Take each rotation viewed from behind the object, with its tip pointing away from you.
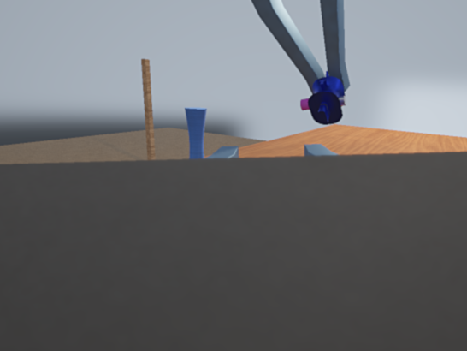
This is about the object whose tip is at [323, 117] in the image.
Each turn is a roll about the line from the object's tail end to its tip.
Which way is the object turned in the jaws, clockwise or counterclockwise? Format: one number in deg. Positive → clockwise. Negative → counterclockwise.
-11

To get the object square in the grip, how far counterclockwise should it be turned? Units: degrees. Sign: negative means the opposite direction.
-11
